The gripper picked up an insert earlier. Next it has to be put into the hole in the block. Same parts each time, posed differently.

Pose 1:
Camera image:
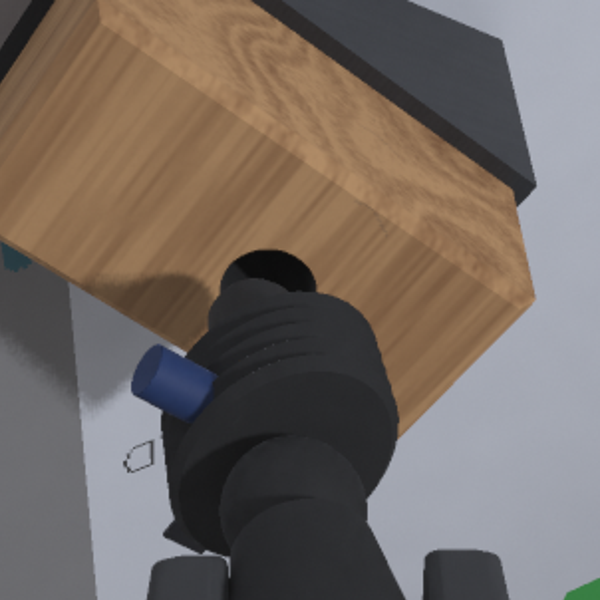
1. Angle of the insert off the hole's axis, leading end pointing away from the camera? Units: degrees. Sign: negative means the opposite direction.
+1
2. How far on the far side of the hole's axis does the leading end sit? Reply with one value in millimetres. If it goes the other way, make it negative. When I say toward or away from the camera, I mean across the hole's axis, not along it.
-5
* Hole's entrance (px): (268, 291)
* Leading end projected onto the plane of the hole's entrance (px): (253, 253)

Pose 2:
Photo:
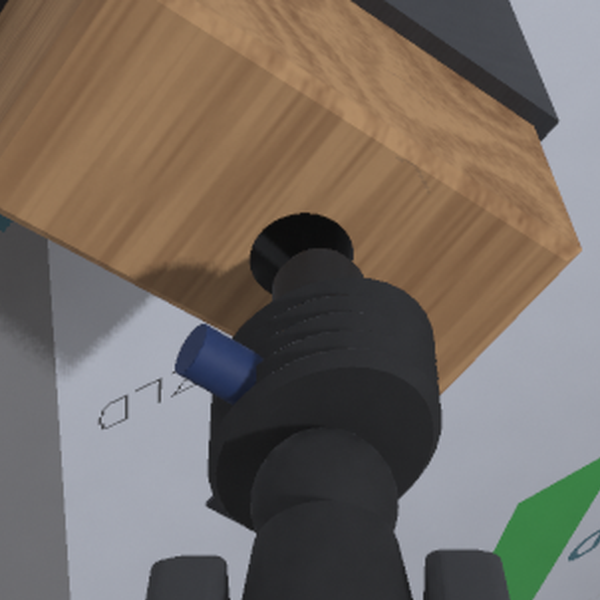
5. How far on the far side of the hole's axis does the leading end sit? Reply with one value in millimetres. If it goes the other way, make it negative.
+1
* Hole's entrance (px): (301, 257)
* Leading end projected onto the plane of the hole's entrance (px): (315, 261)

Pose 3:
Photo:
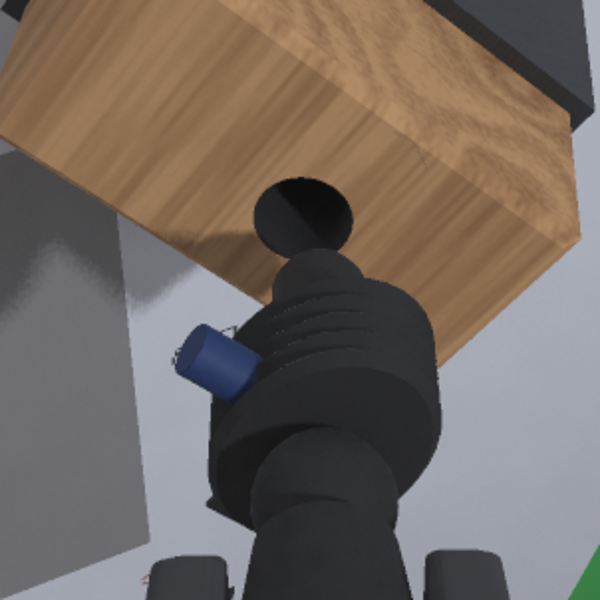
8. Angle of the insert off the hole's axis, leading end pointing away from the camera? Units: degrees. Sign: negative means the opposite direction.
+1
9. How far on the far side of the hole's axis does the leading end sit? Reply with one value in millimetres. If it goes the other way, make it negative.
-1
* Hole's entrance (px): (303, 220)
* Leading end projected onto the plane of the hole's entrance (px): (325, 213)

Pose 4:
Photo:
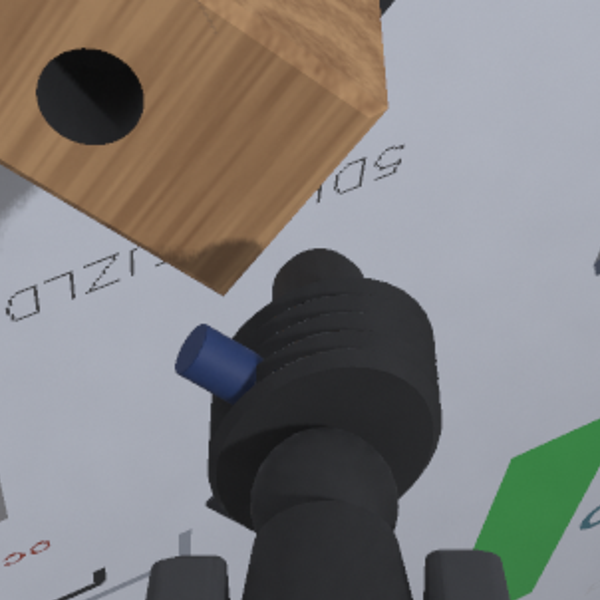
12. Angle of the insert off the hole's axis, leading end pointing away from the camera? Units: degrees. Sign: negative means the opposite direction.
0
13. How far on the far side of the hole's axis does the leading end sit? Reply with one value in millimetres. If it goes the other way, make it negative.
+11
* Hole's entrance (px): (90, 97)
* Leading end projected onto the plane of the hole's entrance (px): (317, 219)

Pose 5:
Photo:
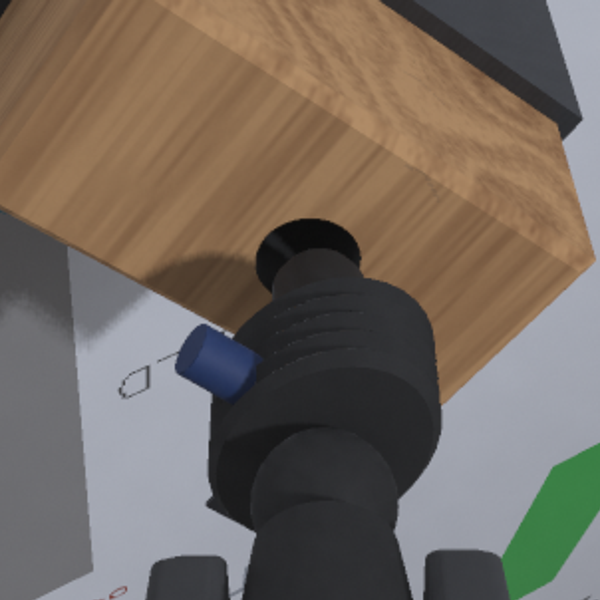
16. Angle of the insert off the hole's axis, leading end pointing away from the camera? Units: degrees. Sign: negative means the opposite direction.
+2
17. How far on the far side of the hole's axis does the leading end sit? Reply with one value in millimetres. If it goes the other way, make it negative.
+2
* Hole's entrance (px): (308, 262)
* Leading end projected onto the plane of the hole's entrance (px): (318, 274)

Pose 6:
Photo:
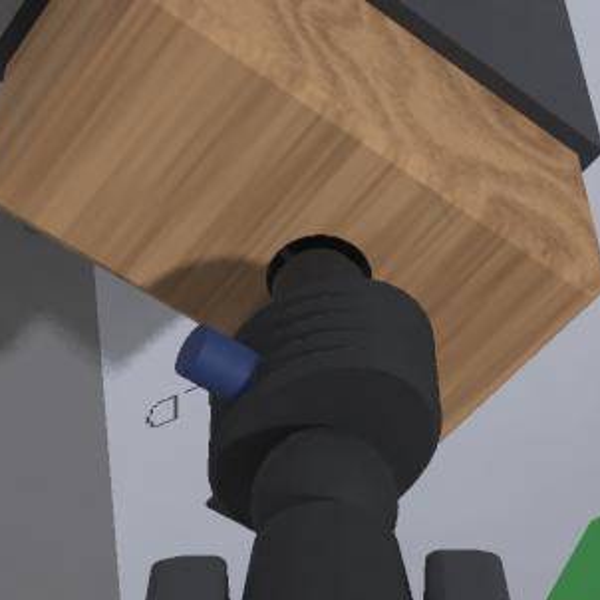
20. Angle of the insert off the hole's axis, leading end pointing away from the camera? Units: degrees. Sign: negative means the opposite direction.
0
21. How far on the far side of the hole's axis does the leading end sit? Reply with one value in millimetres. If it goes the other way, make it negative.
0
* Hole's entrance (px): (319, 279)
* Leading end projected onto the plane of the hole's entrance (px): (319, 279)

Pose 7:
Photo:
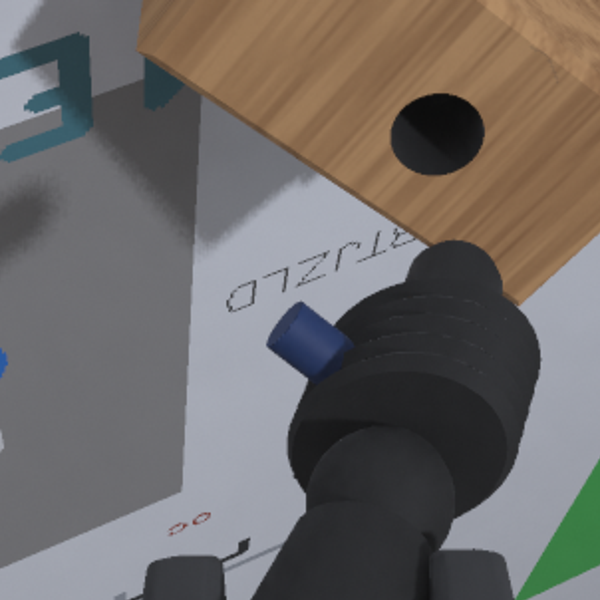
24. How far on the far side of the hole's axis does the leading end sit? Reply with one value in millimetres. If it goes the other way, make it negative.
-3
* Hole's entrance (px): (437, 135)
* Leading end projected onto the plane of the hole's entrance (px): (439, 112)

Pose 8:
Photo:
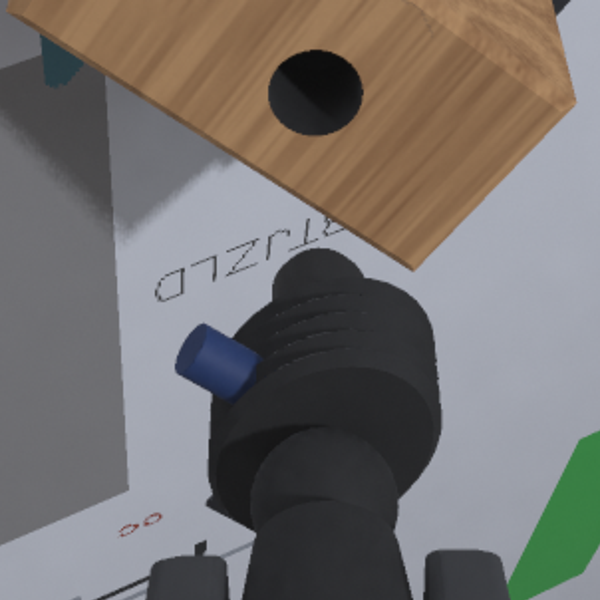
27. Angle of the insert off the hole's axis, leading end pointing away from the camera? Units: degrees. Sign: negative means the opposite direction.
0
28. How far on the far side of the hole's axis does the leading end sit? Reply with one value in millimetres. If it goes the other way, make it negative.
+4
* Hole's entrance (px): (315, 93)
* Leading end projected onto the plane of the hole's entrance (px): (315, 126)
